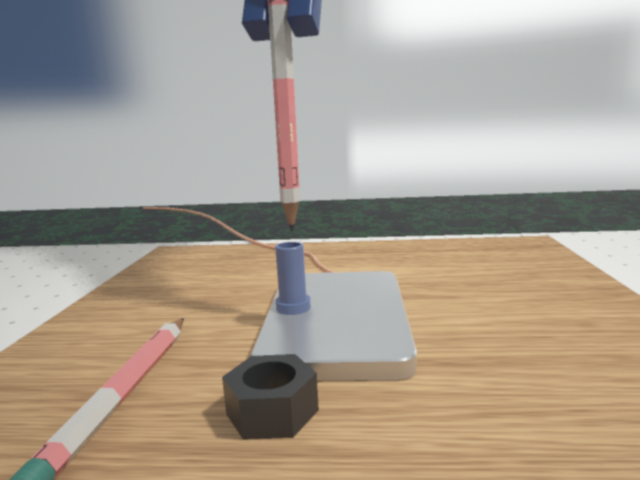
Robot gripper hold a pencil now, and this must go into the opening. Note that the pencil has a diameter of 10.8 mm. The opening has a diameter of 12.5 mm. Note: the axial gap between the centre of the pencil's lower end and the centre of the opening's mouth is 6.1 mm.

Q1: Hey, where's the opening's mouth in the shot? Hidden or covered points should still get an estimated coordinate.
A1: [289, 244]

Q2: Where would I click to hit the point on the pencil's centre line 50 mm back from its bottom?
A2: [286, 137]

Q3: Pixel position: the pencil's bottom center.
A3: [291, 231]

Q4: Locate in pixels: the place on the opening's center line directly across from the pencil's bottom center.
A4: [288, 233]

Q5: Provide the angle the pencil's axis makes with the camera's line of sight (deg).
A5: 77 degrees

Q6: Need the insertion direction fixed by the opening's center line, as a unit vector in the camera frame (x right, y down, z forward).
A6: [0.05, 0.97, 0.25]

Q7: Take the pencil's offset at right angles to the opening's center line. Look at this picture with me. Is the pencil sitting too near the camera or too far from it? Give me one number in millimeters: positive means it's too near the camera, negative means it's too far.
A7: -5 mm

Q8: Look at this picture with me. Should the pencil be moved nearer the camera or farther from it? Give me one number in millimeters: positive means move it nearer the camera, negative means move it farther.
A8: +5 mm

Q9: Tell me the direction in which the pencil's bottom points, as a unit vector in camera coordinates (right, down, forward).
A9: [0.04, 0.97, 0.25]

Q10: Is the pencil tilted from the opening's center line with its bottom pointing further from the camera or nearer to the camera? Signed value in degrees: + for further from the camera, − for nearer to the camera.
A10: 0

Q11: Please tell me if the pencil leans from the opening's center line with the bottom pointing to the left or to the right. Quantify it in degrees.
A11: Left, 1 degree

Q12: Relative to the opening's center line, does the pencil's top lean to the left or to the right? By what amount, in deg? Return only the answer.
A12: Right, 1 degree

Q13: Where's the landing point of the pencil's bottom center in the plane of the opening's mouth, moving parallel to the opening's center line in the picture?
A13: [292, 242]
